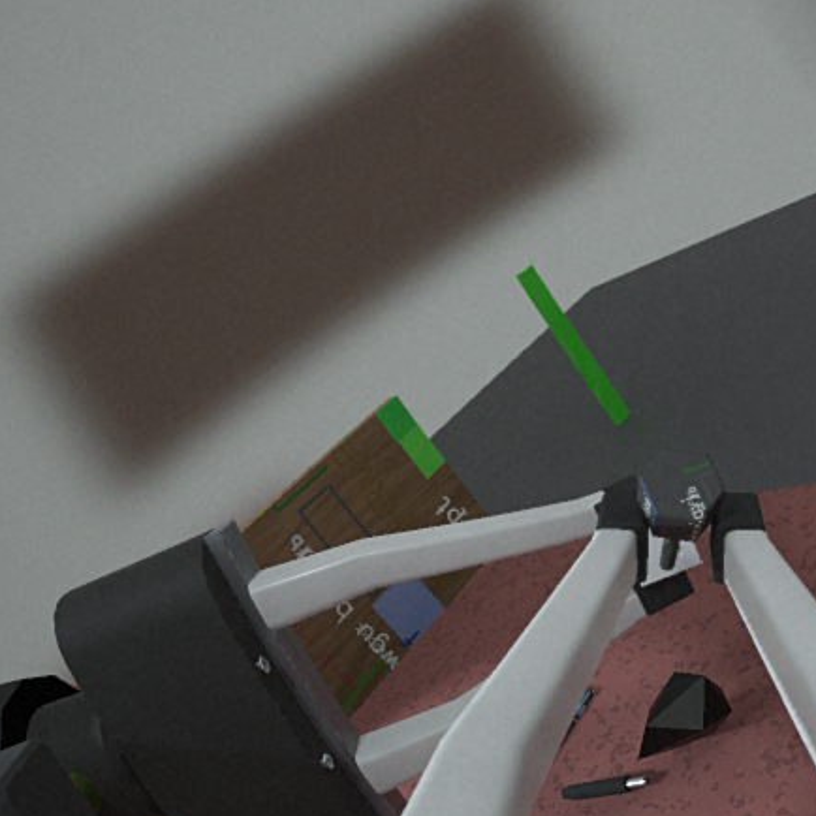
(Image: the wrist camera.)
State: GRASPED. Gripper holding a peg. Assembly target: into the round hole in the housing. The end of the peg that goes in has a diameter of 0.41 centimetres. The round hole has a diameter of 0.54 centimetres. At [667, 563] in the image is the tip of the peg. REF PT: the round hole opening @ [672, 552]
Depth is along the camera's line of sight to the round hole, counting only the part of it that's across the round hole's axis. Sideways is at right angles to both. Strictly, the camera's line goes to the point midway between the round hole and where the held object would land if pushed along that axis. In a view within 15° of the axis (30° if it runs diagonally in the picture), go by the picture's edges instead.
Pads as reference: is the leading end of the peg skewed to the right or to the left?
Left

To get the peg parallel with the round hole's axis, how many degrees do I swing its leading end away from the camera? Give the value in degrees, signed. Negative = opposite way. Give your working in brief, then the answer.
Leading end at [667, 563]
30 mm back along its center line: [675, 520]
If it were straight, that would be at [685, 608]
The difference has a component of 74.2 px nearer to the camera
At about 4.03 px/mm, that's 74.2 / 4.03 = 18.4 mm
Its rear end leans asin(18.4 / 30) = 38° that way, so its leading end points further from the camera
So: -38

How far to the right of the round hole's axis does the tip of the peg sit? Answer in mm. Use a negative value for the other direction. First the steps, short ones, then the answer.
Leading end at [667, 563], round hole at [672, 552]
Gap along the axis ≈ 8.9 mm
Pushed straight in, it lands at [662, 552]
Its miss has a component of 9.5 px to the left
Scale that way ≈ 3.64 px/mm
Offset = 9.5 / 3.64 = 2.6 mm
So: -2.6
